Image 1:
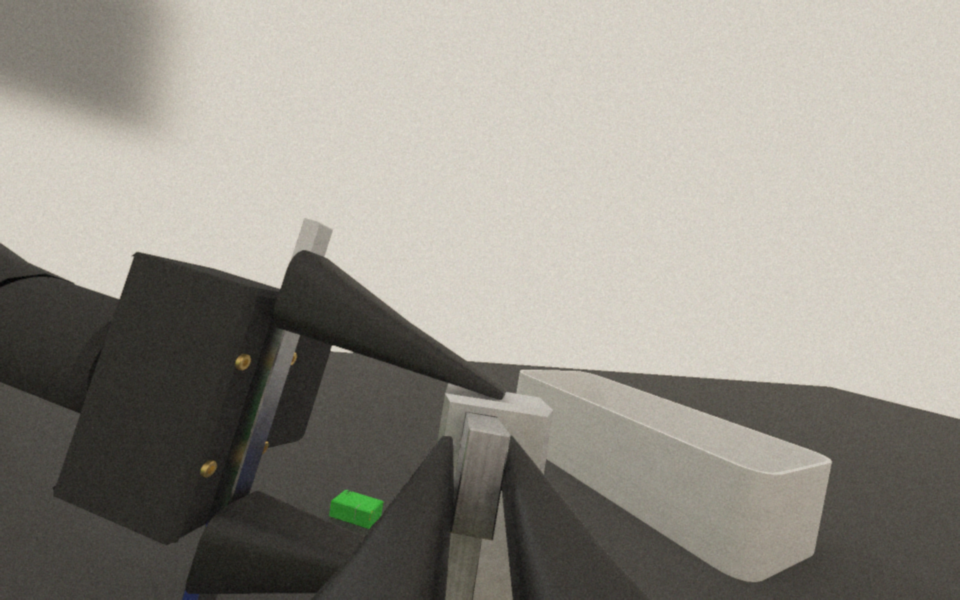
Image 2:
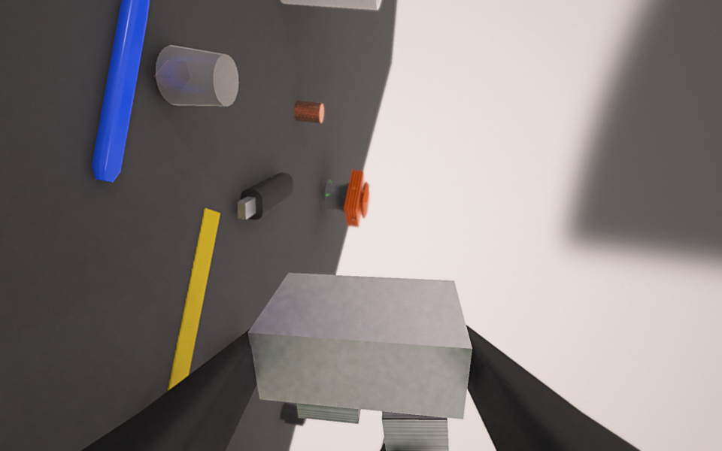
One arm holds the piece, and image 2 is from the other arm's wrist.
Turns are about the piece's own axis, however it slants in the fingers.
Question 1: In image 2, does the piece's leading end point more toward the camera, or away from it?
toward

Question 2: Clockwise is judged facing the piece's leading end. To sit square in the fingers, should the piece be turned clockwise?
yes
